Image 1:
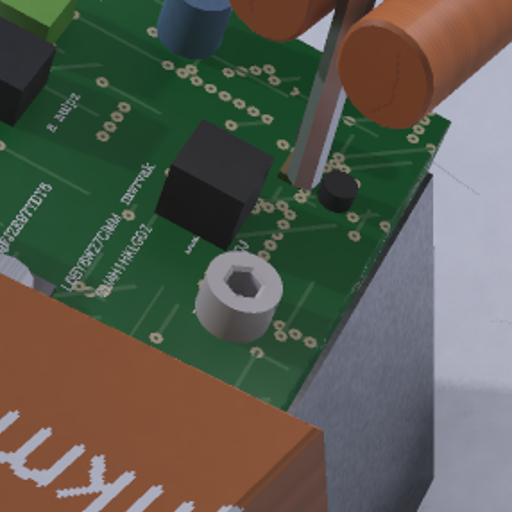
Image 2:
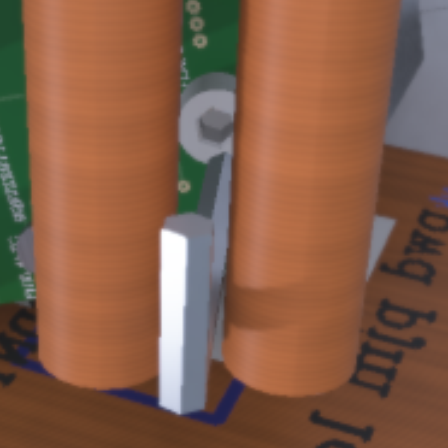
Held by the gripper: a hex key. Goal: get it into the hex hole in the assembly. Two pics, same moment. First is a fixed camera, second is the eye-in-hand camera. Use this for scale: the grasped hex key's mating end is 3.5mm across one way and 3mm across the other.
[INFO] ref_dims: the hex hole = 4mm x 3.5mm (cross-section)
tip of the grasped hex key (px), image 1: [302, 179]
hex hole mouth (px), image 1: [245, 281]
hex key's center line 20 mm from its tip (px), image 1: [347, 30]
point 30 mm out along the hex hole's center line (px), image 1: [326, 83]
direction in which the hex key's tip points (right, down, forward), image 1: [-0.20, 0.56, 0.80]
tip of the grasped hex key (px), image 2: [224, 167]
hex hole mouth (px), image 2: [217, 127]
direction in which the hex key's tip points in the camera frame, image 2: [0.09, -0.51, 0.86]
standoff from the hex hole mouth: 15.1 mm
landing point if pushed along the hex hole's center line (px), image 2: [224, 106]
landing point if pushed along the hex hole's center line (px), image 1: [263, 274]

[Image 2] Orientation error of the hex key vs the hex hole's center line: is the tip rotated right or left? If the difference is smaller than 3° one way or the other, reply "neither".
right

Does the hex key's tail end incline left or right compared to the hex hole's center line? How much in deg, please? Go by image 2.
left, 5°

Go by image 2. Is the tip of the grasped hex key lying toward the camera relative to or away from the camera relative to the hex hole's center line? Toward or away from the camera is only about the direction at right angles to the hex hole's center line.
toward

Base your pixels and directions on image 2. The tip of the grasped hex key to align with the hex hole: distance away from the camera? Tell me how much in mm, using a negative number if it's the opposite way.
2.4

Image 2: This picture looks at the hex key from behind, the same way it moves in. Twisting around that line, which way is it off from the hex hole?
Clockwise.

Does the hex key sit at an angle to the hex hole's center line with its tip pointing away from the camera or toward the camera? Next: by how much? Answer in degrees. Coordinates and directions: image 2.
0°

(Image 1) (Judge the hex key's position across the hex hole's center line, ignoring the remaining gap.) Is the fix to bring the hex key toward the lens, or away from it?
Toward the lens, 2.0 mm.

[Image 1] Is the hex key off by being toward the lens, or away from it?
Away from the lens, 2.0 mm.
